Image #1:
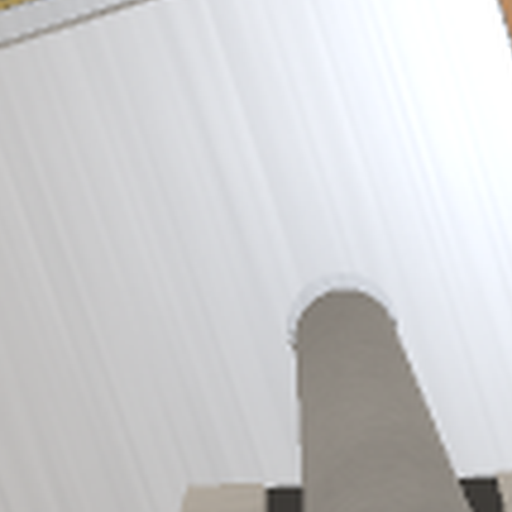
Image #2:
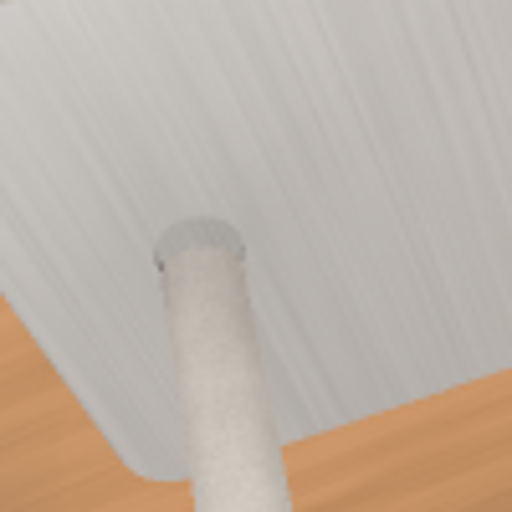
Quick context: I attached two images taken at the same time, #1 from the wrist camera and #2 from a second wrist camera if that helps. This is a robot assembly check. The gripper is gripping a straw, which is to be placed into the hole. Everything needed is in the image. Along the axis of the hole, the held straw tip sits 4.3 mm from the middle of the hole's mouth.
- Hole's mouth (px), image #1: (341, 325)
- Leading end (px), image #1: (345, 339)
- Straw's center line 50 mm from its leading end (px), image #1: (371, 455)
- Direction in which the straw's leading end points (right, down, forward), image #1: [0.00, -0.04, 1.00]
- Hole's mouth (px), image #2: (199, 252)
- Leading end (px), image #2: (202, 275)
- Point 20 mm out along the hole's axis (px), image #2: (214, 371)
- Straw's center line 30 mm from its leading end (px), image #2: (241, 500)
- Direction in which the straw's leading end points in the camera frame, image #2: [-0.14, -0.84, 0.52]
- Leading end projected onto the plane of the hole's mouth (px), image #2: (199, 252)
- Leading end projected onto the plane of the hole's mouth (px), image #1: (341, 325)
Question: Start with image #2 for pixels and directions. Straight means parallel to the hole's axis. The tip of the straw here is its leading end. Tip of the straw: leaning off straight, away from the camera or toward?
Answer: Toward
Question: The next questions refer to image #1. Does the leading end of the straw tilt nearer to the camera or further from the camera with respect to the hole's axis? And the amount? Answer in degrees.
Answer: Further, 9.2 deg
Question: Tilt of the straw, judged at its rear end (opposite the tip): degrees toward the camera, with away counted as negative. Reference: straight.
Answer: 9.2°
